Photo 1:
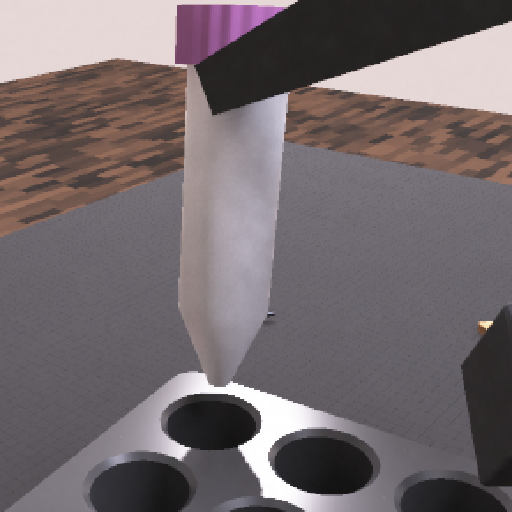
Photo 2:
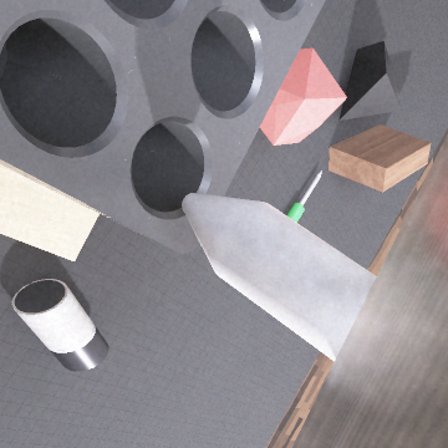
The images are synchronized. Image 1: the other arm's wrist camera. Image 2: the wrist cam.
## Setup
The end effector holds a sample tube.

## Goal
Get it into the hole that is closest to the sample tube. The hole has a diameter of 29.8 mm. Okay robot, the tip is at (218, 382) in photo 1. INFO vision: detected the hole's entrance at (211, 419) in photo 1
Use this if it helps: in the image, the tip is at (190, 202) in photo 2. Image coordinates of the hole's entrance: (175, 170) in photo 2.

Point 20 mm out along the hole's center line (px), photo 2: (221, 191)
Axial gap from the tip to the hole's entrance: 10.0 mm
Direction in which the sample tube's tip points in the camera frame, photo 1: [-0.04, 0.90, 0.44]
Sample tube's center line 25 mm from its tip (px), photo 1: (223, 309)
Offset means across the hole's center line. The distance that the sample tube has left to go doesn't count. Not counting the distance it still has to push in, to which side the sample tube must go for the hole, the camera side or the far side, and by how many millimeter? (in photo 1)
To the camera side, 7.2 mm.
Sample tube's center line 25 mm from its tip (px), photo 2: (245, 241)
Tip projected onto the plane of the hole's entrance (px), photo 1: (218, 407)
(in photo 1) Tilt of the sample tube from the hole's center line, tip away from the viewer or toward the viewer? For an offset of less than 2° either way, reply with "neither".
Toward
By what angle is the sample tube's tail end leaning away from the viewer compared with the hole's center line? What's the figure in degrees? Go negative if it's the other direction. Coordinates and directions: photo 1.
+9
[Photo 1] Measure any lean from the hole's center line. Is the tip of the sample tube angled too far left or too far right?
Too far left
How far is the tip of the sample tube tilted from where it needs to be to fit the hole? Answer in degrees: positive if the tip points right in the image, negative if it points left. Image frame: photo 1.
-3°
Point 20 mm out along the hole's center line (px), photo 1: (211, 367)
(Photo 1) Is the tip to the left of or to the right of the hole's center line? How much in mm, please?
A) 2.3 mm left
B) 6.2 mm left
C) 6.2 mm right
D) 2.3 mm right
D
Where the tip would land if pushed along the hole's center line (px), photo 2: (168, 192)
